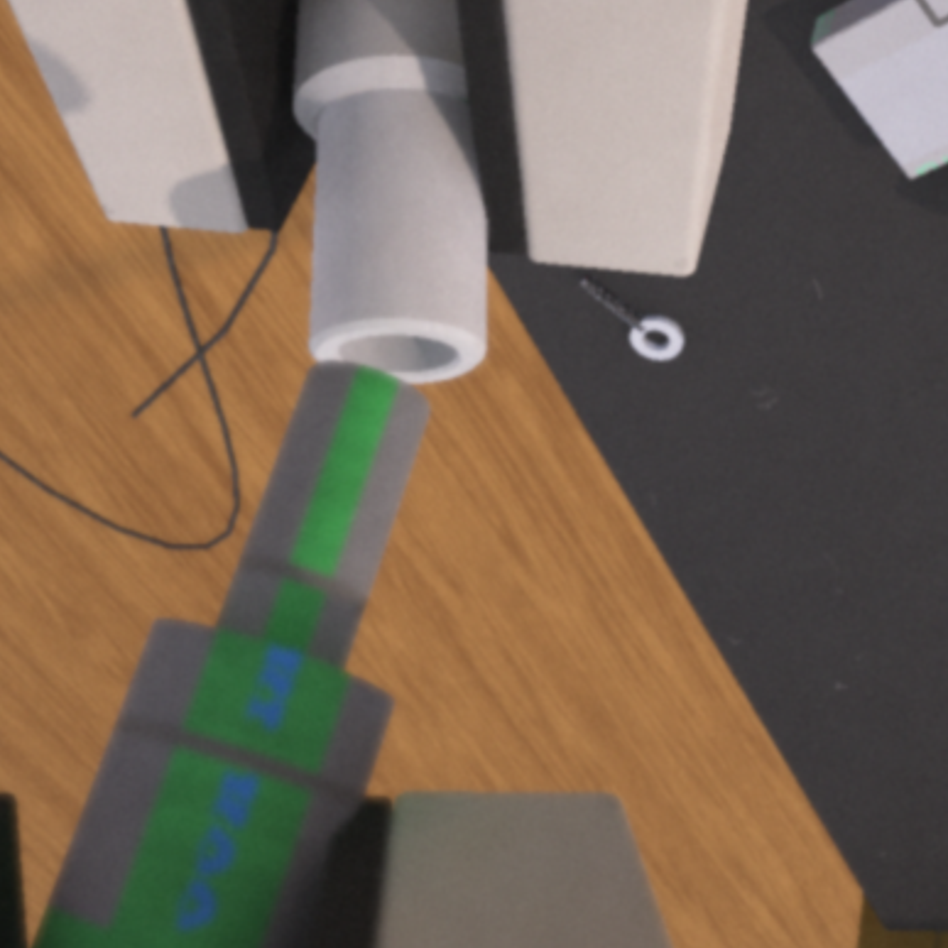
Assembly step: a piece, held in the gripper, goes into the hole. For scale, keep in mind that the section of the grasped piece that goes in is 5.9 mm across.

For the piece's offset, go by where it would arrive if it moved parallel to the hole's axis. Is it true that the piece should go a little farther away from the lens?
Yes
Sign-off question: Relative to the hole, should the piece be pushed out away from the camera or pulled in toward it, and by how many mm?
Out away from the camera, 15.1 mm
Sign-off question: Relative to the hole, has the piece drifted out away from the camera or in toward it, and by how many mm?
In toward the camera, 15.1 mm
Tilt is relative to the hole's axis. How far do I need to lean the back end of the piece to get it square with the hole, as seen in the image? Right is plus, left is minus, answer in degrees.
17°
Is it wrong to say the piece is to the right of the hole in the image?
Yes
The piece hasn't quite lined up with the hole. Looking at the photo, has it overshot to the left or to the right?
It has overshot to the left.
